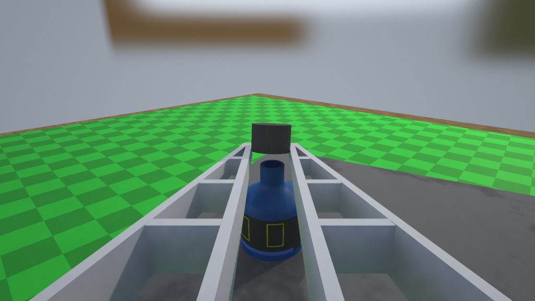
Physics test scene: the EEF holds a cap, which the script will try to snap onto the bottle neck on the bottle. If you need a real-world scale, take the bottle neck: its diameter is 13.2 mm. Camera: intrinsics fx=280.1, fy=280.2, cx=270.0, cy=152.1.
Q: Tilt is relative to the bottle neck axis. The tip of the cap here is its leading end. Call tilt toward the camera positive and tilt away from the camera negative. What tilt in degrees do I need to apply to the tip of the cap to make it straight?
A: -12°

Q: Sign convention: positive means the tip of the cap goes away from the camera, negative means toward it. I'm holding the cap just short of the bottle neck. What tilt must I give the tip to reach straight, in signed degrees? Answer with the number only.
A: 12

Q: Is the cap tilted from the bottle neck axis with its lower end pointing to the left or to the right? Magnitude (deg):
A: left, 2°

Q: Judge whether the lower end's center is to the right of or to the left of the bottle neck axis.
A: left
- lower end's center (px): (270, 151)
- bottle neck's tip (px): (272, 164)
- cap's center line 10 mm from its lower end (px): (271, 132)
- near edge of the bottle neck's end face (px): (272, 168)
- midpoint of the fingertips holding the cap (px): (270, 147)
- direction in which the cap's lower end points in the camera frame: [-0.04, 0.99, 0.15]
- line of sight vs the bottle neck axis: 67°
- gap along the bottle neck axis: 7 mm
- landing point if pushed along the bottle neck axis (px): (270, 163)
